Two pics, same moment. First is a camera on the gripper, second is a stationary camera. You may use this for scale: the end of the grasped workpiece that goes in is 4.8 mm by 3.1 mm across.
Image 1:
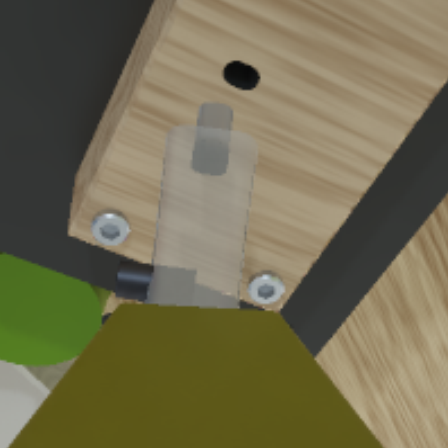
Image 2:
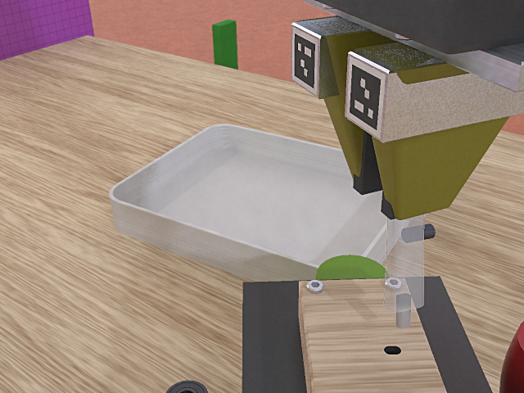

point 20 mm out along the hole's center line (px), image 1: (246, 153)
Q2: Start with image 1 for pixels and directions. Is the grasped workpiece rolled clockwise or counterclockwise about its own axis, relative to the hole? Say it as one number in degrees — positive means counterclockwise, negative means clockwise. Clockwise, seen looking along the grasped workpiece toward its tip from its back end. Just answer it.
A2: 21
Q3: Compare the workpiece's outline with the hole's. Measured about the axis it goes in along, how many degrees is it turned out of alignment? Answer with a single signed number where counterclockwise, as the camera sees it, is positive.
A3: +21 degrees
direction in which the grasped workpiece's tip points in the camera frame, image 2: [0.04, 0.96, 0.26]
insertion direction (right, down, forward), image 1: [0.00, -0.75, 0.66]
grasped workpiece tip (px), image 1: (216, 111)
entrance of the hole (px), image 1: (241, 75)
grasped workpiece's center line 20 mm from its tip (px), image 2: (404, 266)
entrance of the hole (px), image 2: (392, 350)
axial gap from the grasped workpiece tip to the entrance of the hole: 8 mm
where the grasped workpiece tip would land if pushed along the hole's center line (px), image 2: (400, 344)
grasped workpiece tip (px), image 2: (403, 325)
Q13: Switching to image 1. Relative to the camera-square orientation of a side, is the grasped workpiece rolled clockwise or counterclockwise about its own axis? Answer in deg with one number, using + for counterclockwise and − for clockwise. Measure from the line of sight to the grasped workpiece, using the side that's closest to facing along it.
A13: 0
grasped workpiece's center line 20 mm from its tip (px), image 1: (202, 225)
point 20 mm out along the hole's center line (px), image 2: (398, 301)
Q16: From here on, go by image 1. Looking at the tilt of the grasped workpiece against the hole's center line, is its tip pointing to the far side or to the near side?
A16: near side
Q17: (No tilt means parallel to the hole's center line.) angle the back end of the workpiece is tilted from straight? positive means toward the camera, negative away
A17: -13°
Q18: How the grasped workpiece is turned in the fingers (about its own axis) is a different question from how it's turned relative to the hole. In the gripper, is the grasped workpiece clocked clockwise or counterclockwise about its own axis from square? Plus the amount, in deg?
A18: clockwise, 1 degree
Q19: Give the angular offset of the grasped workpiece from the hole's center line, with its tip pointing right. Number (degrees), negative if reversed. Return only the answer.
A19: 7
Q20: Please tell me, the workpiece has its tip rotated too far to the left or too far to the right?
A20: Too far to the right.
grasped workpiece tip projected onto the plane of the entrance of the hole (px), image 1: (215, 80)
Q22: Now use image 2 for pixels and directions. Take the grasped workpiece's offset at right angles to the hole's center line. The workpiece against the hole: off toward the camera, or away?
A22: away
